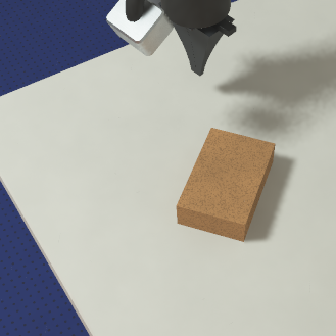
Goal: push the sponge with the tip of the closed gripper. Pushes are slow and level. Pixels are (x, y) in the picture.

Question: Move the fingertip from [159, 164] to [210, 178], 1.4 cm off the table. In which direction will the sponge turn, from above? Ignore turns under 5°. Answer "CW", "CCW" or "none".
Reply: none
